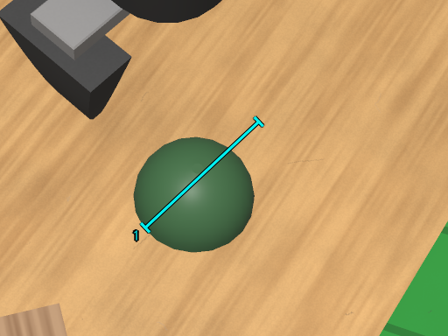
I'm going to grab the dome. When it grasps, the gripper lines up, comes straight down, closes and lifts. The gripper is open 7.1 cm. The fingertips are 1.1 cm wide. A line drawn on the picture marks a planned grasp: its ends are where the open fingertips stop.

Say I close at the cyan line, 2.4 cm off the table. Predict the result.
It slips out as the fingers close.
